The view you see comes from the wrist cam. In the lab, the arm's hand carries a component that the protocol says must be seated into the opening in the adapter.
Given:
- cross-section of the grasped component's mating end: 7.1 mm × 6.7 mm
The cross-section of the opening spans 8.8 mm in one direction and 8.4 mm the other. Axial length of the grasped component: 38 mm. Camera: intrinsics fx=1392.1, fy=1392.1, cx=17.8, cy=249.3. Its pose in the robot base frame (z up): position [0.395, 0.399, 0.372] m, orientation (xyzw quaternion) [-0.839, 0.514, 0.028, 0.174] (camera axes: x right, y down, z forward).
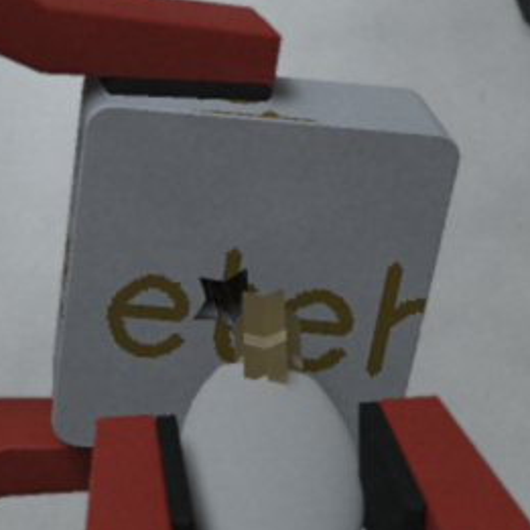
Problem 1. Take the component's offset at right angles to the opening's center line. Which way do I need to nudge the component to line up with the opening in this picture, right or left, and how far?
Left, 3.7 mm

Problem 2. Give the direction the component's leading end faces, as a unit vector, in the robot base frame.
[0.68, 0.39, -0.62]

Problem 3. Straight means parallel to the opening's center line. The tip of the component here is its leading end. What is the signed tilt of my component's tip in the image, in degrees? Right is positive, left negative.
9°

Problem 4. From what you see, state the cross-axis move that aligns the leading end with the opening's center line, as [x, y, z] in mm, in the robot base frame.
[-2.5, 2.7, -0.1]

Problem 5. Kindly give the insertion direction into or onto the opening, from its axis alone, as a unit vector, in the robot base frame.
[0.49, 0.44, -0.75]

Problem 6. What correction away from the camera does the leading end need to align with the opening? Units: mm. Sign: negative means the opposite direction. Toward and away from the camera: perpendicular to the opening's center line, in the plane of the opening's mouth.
0.2

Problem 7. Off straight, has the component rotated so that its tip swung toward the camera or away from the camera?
Toward the camera

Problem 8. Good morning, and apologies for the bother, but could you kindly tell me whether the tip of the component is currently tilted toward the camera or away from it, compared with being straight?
Toward

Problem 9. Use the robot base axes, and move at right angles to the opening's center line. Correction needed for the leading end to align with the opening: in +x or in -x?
-x

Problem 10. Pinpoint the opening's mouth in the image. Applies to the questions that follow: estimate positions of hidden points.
[228, 301]

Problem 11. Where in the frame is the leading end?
[265, 310]

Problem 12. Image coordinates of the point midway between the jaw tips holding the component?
[267, 463]

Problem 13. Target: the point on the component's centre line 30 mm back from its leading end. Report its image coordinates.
[272, 512]

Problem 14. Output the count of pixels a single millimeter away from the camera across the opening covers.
7.9

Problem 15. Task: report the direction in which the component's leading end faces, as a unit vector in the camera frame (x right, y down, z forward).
[0.12, -0.59, 0.80]

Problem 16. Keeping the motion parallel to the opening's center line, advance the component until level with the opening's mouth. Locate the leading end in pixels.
[260, 291]

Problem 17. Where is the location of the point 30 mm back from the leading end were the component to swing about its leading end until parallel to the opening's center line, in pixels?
[310, 460]

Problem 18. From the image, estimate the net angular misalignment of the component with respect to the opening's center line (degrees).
13°
